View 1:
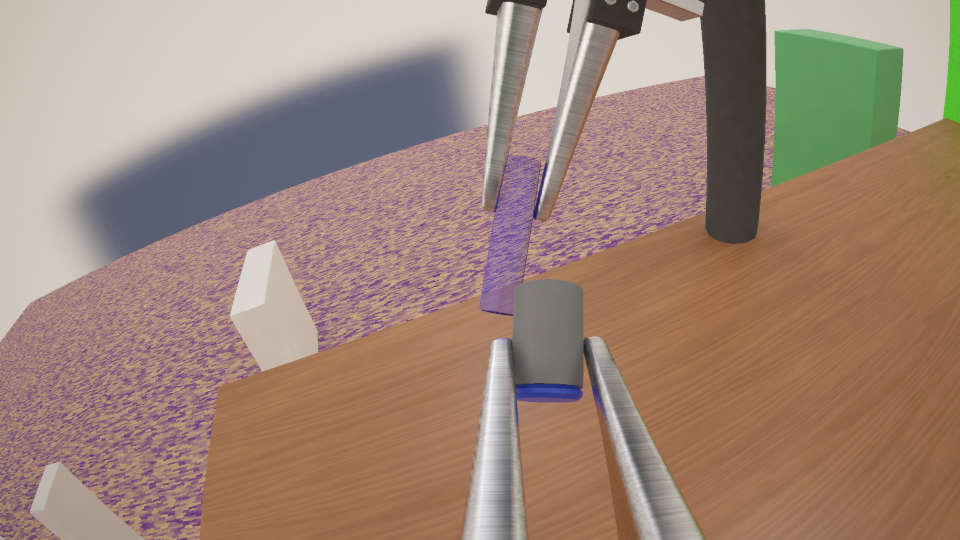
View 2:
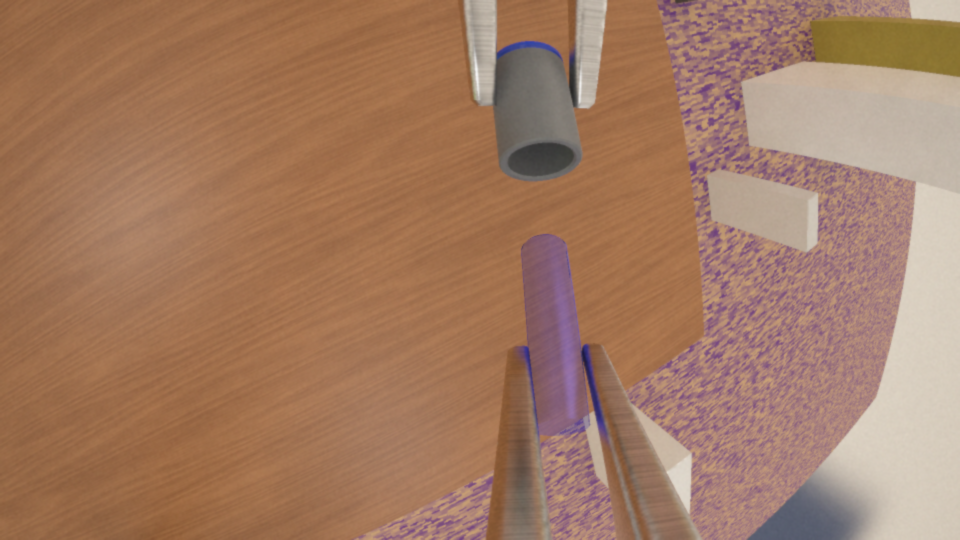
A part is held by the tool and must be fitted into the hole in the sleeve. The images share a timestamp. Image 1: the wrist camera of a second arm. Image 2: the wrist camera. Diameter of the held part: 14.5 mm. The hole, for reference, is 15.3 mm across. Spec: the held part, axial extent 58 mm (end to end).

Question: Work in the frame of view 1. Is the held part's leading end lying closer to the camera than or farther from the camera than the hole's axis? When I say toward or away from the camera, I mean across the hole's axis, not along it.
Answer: farther

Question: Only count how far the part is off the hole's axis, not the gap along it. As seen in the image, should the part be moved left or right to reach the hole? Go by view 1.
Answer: Right

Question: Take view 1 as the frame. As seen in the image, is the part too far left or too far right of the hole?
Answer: Too far left

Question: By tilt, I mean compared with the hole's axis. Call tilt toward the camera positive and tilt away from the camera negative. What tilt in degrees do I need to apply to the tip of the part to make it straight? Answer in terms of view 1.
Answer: +18°

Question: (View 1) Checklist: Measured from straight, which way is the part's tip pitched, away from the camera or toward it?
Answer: The tip is pitched 18° away from the camera.
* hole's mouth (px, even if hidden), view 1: (548, 290)
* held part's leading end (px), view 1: (498, 313)
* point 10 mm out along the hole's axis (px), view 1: (549, 256)
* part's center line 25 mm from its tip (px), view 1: (509, 245)
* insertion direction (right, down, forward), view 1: [-0.06, 0.94, -0.34]
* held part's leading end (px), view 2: (543, 247)
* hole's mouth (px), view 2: (541, 162)
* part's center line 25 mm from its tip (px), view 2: (551, 316)
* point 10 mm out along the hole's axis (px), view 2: (546, 201)
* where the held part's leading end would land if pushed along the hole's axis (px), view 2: (542, 235)
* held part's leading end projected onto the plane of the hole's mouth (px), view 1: (497, 324)
